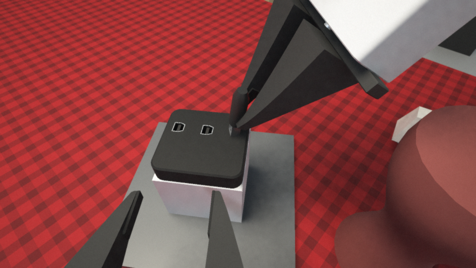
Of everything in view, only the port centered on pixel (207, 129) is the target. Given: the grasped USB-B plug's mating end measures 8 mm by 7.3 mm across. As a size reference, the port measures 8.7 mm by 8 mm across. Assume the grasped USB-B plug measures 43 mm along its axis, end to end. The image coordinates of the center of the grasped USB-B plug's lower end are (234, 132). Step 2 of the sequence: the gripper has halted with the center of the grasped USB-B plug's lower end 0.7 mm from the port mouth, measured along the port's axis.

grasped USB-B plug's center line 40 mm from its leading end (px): (241, 94)
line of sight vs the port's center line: 42°
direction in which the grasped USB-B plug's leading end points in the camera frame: [-0.13, 0.63, 0.77]
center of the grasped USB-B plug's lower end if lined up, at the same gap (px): (207, 129)
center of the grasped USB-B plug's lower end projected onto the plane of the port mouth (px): (234, 133)
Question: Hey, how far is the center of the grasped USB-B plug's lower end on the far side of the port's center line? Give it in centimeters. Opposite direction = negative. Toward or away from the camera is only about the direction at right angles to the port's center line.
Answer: -0.55
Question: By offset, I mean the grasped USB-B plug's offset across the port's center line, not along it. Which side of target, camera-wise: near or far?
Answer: Near.
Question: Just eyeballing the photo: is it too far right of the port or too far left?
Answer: It's too far right.
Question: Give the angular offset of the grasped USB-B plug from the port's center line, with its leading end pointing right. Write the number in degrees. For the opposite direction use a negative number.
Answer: -8
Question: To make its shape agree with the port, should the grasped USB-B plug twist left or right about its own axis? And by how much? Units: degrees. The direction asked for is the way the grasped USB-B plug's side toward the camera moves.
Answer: Hard to tell from this view: somewhere between 41° left and 10° left. A closer look or another angle would help.
